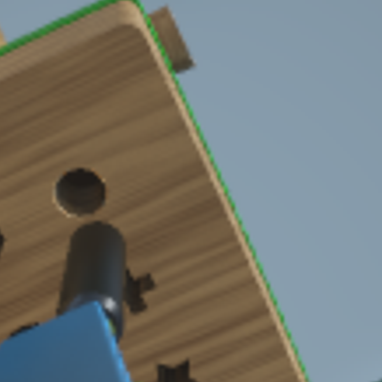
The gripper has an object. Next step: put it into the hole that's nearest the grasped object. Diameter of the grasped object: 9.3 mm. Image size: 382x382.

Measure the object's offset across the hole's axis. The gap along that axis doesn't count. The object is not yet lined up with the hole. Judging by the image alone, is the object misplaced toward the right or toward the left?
Toward the right

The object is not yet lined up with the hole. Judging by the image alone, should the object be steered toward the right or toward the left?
Toward the left
